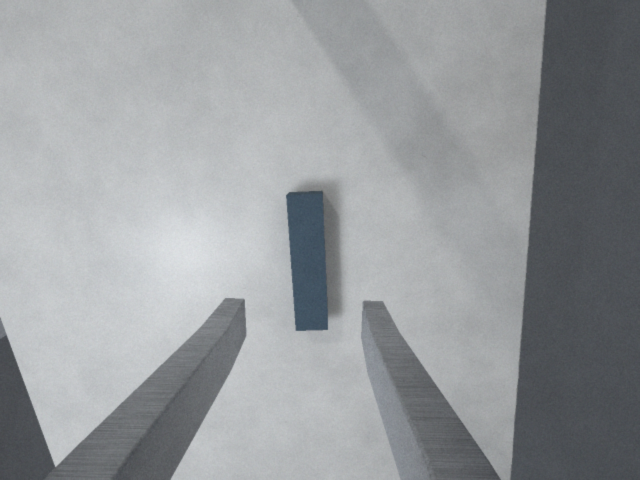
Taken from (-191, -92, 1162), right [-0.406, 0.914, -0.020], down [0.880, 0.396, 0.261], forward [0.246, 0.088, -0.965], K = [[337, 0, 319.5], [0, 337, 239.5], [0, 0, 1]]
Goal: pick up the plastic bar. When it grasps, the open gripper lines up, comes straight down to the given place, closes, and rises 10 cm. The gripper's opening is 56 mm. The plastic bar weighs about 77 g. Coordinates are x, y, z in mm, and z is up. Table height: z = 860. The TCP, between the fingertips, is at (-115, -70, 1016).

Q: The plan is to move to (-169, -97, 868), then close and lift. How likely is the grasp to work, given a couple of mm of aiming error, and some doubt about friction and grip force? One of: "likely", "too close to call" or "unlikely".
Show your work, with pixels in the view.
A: Open fingertips: (278, 171) and (343, 171)
Their height above the table: 8 mm
Way in: clear.
Between the pads: nothing. They close 7 mm to the side of it.
Answer: unlikely

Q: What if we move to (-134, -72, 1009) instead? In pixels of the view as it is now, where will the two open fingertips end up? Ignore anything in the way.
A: (258, 276) and (373, 278)

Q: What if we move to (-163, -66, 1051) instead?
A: (280, 255) and (441, 258)

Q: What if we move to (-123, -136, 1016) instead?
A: (117, 247) and (238, 249)

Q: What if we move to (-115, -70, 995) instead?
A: (254, 299) and (358, 301)
